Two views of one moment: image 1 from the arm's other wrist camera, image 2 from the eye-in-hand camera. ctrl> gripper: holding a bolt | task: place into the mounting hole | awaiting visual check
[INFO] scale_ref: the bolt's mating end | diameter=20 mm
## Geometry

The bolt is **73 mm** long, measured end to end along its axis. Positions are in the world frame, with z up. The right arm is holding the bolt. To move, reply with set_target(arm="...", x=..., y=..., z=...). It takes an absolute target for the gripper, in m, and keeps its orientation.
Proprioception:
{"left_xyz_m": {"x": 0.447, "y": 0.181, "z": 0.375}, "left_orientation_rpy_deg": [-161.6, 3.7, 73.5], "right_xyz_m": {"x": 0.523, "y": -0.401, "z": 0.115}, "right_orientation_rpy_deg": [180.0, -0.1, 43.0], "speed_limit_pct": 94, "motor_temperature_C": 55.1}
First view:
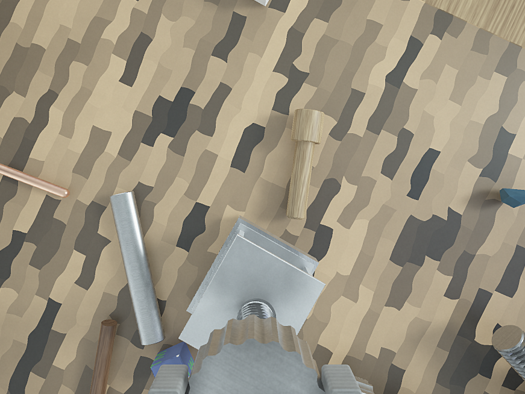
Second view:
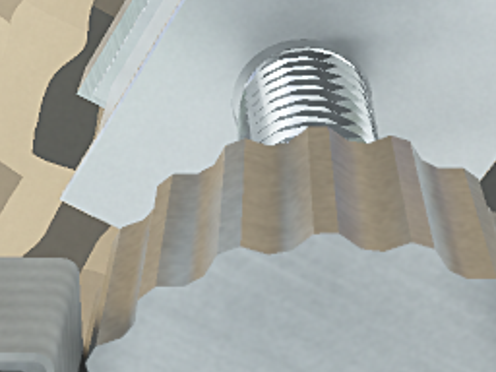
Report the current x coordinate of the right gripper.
0.523 m
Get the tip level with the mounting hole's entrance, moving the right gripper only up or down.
set_target(arm="right", x=0.523, y=-0.401, z=0.115)
